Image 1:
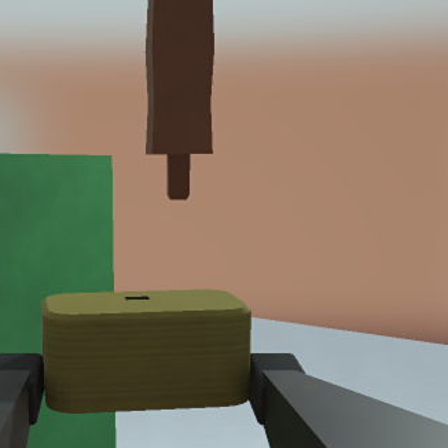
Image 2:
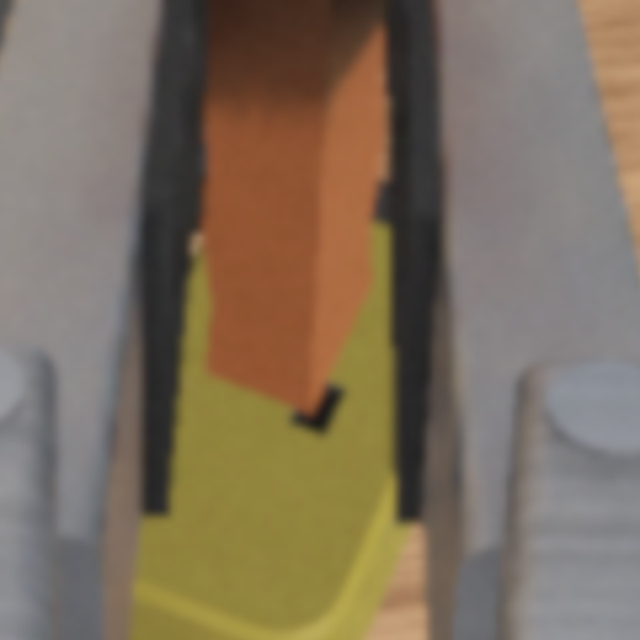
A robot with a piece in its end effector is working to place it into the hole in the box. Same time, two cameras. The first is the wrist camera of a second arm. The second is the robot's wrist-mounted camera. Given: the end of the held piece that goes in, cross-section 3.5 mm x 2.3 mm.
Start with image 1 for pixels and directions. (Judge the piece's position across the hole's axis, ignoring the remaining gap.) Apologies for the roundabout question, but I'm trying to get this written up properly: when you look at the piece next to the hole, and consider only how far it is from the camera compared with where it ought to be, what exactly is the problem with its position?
It's too far from the camera

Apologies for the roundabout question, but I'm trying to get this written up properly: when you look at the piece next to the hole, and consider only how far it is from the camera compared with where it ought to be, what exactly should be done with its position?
Move it closer to the camera

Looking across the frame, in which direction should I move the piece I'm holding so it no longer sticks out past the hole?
To the left.

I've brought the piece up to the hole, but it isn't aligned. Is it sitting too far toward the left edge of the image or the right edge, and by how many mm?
The right edge, 7 mm

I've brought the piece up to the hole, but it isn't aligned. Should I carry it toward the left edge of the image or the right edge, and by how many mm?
The left edge, 7 mm
